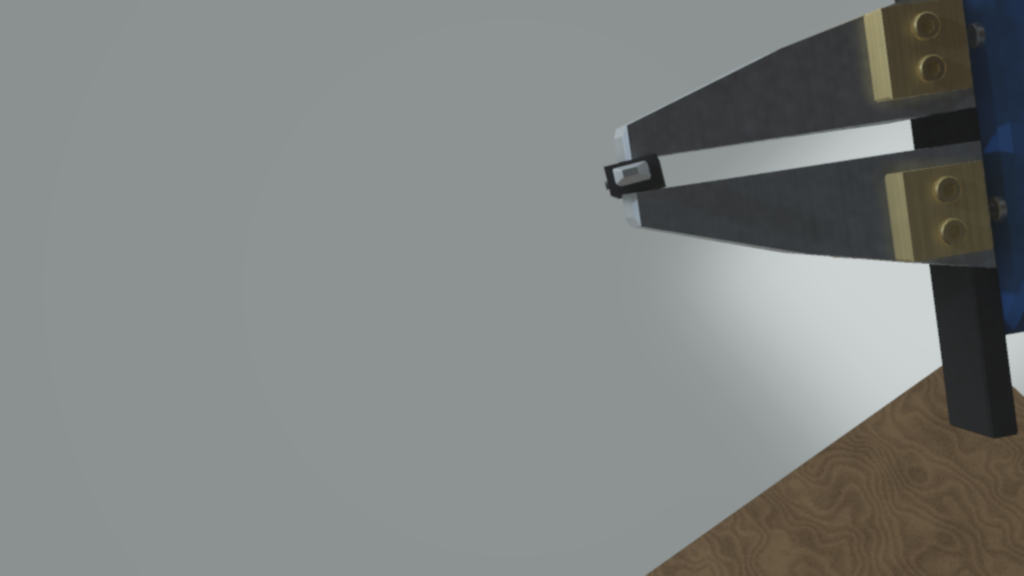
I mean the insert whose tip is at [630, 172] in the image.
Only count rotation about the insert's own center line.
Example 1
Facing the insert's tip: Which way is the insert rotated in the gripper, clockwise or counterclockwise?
counterclockwise
